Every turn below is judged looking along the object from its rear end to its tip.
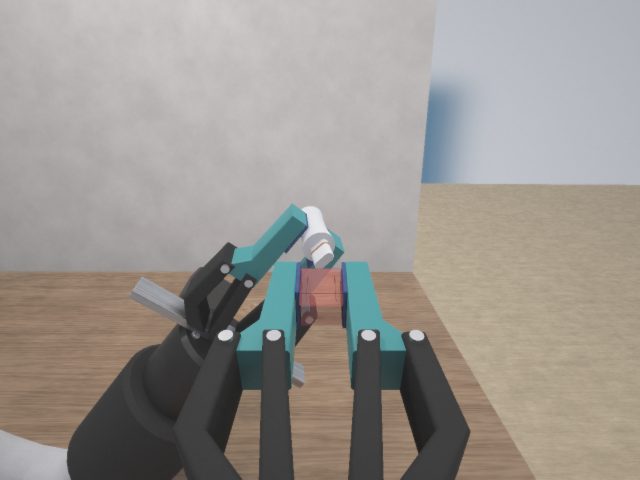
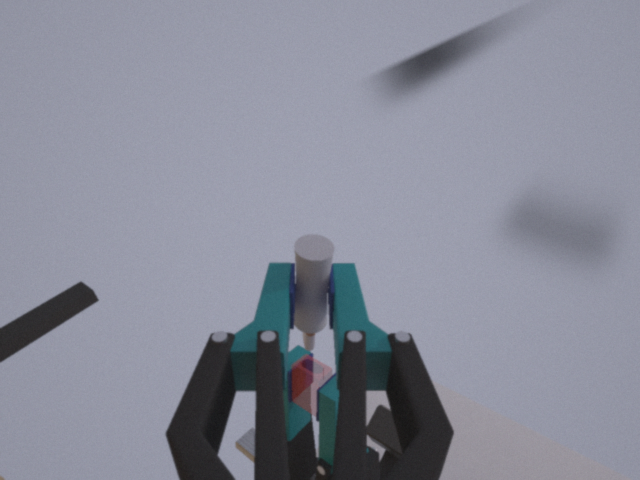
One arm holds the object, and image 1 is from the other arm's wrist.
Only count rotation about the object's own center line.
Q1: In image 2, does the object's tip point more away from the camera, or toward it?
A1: Away
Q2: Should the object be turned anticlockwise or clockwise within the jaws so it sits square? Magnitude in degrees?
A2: 10° clockwise
